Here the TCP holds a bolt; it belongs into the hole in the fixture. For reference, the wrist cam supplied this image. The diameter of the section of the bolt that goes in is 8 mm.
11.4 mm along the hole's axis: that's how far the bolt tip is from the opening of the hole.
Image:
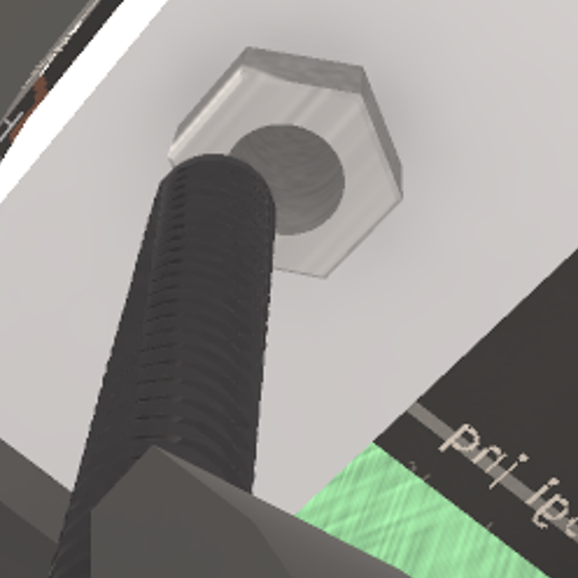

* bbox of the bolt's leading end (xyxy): [156, 152, 275, 261]
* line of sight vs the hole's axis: 24.6°
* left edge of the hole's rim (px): (223, 167)
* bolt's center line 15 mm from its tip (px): (195, 316)
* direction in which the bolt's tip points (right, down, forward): [0.15, -0.29, 0.94]
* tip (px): (215, 207)
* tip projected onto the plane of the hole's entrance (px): (232, 139)

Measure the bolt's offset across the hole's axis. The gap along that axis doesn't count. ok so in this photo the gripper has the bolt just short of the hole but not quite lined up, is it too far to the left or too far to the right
too far to the left

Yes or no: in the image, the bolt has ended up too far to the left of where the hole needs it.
Yes

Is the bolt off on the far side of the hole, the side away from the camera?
No

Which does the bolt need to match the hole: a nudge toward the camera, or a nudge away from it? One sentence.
It needs a nudge away from the camera.

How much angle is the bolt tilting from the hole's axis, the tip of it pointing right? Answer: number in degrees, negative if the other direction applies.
-1.8

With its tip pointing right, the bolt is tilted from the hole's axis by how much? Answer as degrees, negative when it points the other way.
-1.8
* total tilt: 3.0°
